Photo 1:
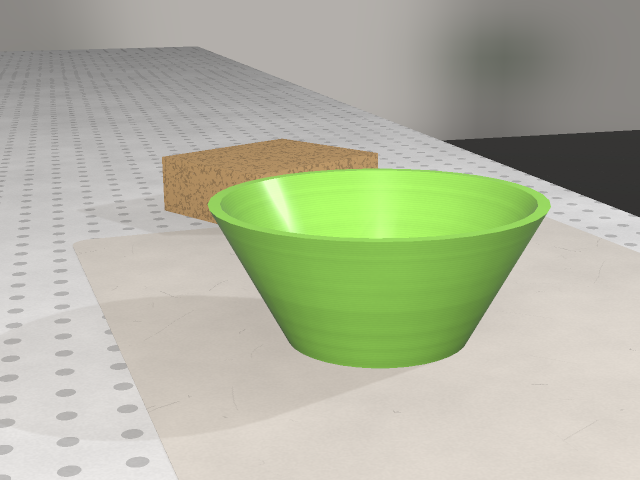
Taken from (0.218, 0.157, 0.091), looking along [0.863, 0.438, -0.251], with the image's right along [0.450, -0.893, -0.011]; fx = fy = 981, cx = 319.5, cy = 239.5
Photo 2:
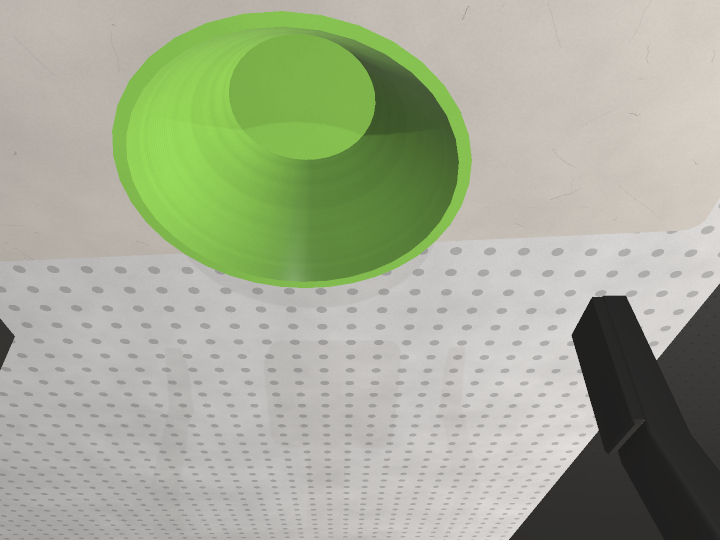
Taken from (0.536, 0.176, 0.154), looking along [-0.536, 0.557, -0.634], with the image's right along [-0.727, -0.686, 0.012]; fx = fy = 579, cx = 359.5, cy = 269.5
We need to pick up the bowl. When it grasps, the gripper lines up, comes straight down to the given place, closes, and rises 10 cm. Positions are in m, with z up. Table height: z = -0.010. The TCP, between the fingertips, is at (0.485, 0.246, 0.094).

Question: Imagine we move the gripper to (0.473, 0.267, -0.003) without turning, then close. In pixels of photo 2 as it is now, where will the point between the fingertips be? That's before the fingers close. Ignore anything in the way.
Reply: (301, 107)

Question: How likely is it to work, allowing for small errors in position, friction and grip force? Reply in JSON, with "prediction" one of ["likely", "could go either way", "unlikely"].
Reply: {"prediction": "likely"}

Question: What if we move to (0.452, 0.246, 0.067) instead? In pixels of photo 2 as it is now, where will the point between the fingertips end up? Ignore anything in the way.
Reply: (408, 278)

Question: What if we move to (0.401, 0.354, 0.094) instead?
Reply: (291, 532)

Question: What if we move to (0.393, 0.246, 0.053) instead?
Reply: (535, 320)

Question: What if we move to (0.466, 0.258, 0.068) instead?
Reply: (330, 277)
